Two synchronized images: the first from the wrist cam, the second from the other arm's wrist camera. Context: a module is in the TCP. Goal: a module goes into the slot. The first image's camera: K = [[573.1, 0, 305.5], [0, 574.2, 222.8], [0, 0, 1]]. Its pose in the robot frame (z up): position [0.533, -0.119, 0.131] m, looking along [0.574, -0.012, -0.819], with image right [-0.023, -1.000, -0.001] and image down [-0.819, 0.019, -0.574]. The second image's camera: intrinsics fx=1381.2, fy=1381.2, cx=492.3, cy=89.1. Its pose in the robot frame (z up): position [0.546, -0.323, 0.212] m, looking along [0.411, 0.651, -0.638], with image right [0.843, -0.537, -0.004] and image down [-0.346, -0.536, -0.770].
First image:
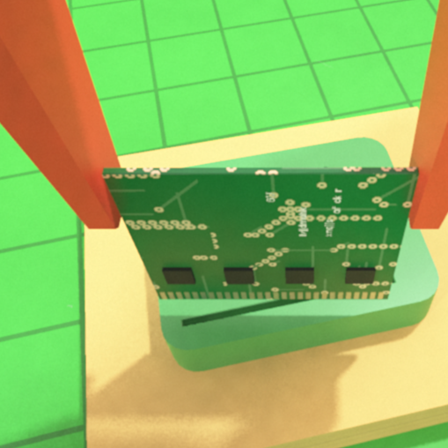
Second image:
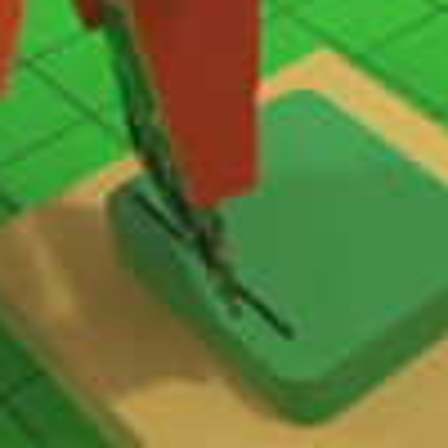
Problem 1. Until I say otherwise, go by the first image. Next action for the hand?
Twist the module 13° counterclockwise, as seen from its top. Shift the module 4 mm right and 3 mm to the far side. Then push it straight in.
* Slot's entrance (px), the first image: (290, 300)
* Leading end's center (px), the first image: (273, 296)
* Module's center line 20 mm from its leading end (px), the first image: (269, 255)
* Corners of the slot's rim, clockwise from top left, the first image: (183, 318), (391, 276), (393, 282), (184, 326)
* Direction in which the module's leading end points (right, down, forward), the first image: [0.00, 0.57, 0.82]
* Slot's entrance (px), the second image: (208, 262)
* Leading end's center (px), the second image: (184, 231)
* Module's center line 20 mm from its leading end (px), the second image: (168, 162)
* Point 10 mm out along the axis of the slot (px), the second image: (202, 229)
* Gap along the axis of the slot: 8 mm
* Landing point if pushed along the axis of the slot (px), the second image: (189, 255)
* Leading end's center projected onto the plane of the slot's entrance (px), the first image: (275, 310)
